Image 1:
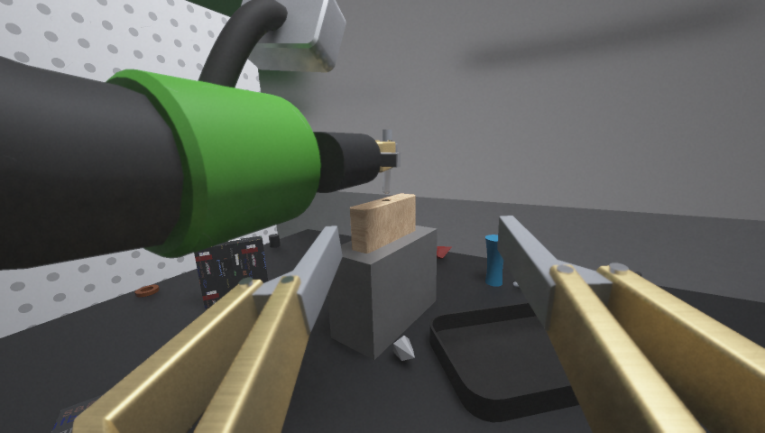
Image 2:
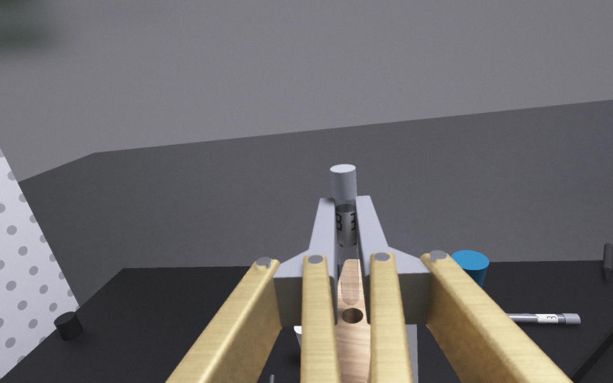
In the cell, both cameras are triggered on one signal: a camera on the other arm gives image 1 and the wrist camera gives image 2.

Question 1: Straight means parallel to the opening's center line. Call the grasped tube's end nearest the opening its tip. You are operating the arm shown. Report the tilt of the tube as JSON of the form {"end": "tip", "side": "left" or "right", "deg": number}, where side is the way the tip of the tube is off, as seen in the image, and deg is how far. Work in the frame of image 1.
{"end": "tip", "side": "left", "deg": 2}

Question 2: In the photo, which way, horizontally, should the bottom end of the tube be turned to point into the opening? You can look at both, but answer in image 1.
Right
